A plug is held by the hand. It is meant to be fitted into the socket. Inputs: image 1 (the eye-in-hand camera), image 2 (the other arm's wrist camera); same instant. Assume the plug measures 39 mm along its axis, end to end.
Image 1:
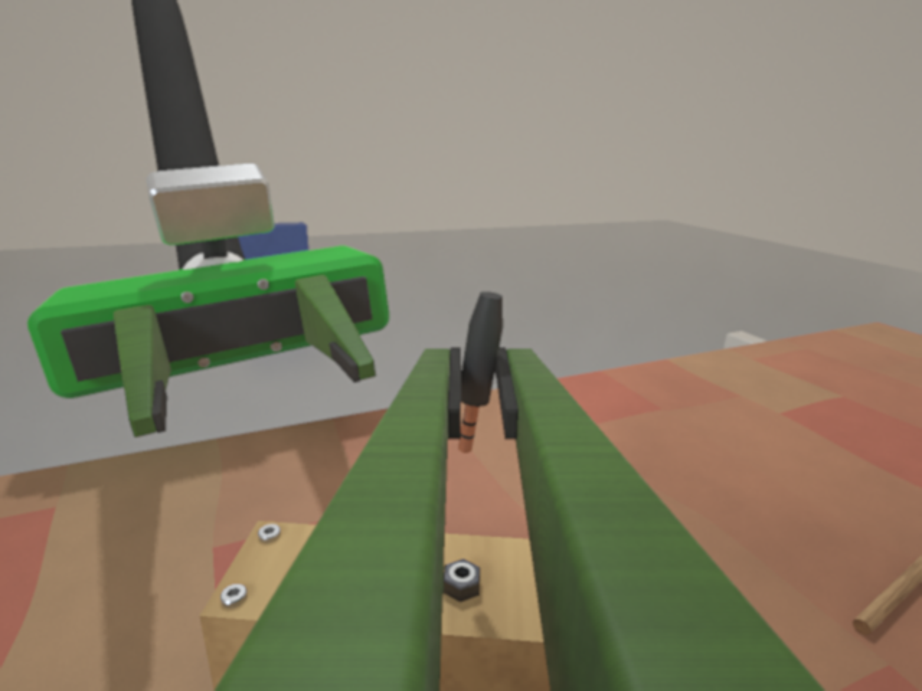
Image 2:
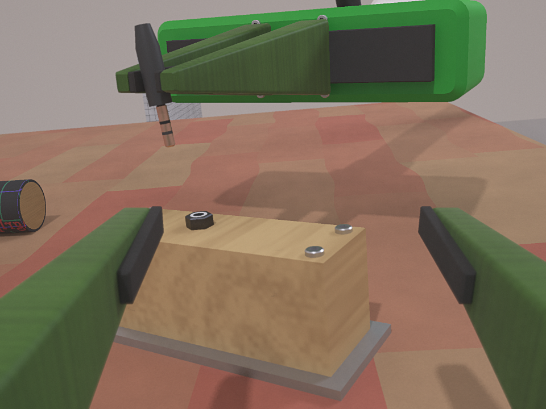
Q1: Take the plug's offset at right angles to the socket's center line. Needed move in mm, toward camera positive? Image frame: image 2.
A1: -8.9 mm
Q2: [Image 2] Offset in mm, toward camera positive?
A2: 8.9 mm
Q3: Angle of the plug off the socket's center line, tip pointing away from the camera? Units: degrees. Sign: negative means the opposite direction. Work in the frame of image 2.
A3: -4
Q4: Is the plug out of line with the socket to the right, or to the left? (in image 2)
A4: left
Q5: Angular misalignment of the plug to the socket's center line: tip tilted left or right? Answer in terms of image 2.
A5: right
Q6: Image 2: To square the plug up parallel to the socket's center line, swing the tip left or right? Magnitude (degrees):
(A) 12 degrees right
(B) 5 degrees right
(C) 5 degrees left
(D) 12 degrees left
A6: C
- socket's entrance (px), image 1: [462, 572]
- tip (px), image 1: [464, 450]
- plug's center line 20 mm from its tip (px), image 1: [477, 375]
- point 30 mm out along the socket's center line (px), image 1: [466, 465]
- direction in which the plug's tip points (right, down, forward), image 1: [-0.14, 0.92, 0.36]
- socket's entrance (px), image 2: [198, 214]
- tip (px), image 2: [170, 146]
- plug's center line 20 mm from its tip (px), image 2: [156, 86]
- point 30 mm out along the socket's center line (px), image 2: [187, 131]
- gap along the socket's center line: 27.0 mm
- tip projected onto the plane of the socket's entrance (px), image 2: [181, 224]
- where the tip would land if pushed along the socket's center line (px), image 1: [461, 540]
